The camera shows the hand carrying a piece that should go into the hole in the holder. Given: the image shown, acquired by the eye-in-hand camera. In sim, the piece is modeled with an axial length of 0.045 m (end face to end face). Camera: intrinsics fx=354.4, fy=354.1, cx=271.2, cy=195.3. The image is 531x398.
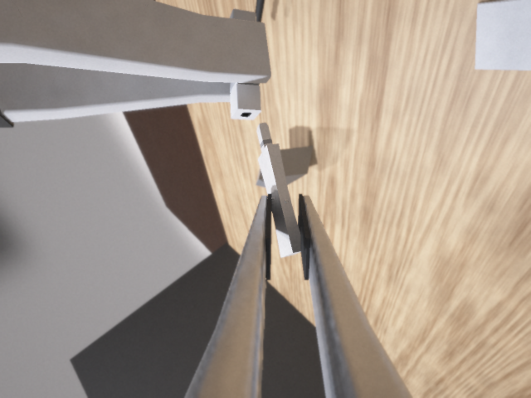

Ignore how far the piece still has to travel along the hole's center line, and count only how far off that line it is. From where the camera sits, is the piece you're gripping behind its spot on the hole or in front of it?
In front
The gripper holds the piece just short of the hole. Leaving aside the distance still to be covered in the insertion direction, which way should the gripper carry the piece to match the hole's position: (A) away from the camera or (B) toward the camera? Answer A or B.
A
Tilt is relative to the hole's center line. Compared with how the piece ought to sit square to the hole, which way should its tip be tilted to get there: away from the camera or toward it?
Toward it
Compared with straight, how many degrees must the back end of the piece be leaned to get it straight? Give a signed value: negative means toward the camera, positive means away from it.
+7°
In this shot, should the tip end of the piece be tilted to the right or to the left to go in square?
It should be tilted to the right.
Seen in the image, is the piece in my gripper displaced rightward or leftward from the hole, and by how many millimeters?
Rightward, 6 mm
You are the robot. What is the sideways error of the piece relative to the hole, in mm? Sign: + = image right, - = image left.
+6 mm
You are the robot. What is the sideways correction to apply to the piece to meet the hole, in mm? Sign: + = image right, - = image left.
-6 mm
